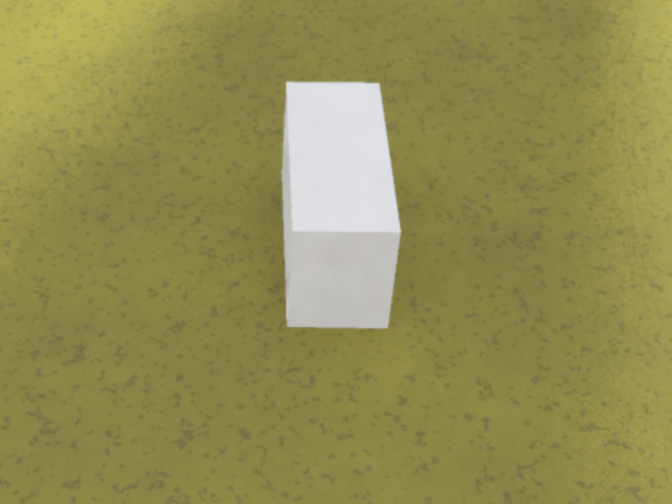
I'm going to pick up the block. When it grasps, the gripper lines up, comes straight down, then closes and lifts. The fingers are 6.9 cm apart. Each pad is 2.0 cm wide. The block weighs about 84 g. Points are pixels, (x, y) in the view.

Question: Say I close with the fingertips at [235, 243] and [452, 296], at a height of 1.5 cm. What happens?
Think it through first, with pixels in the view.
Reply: Way in: clear.
The fingers overlap it by 2.4 cm from their tips.
Width at the pads: 3.7 cm
Once gripped, the pads press on it head-on.
Weight: about 84 g
Center of mass: [334, 200], 2.9 cm horizontally from the middle of where it's gripped
The pads can hold that.
Answer: It's held firmly, and lifts cleanly.
